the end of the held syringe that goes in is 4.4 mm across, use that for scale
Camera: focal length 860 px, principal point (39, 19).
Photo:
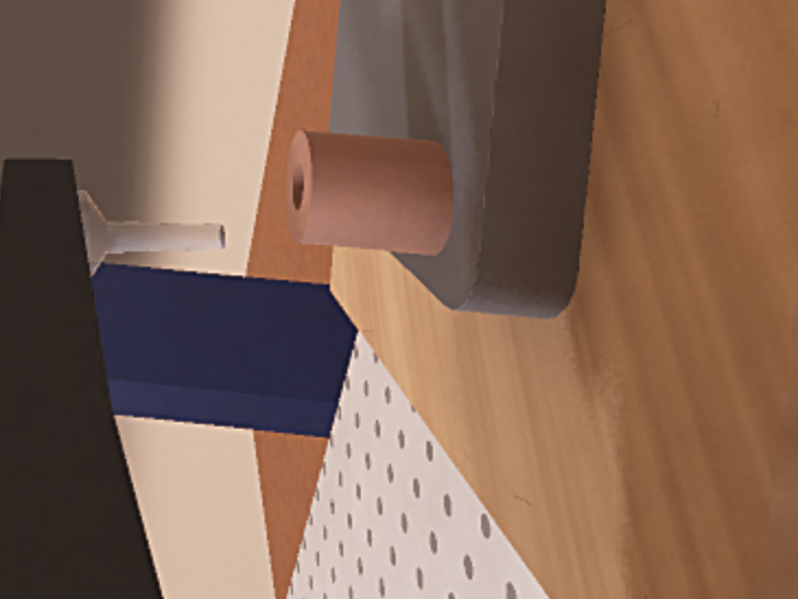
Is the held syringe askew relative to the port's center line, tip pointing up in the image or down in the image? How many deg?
up, 5.0°

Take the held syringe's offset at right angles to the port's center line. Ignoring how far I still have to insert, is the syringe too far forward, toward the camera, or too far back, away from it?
It's too far forward.
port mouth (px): (297, 185)
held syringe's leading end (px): (222, 236)
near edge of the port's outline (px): (303, 185)
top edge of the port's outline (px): (298, 161)
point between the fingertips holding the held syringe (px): (37, 215)
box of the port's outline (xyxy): [292, 161, 303, 210]
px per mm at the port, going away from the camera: 1.5
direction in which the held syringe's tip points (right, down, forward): [1.00, 0.00, 0.01]
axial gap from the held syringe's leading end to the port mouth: 12 mm
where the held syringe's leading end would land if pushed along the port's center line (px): (301, 244)
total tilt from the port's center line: 6.6°
